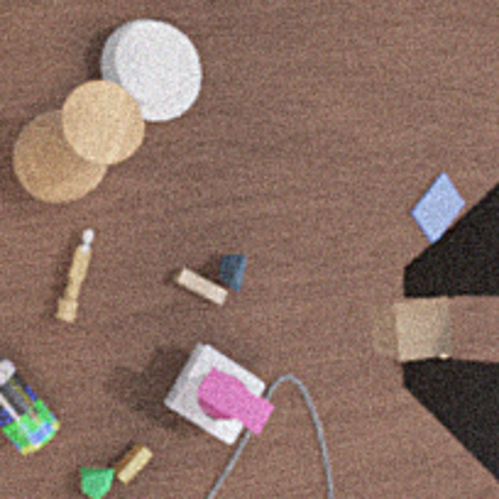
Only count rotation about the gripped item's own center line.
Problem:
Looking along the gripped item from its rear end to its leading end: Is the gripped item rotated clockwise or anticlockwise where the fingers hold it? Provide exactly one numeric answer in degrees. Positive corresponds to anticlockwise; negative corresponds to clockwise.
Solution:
+7
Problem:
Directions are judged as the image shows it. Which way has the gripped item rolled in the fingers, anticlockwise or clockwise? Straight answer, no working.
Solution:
Anticlockwise
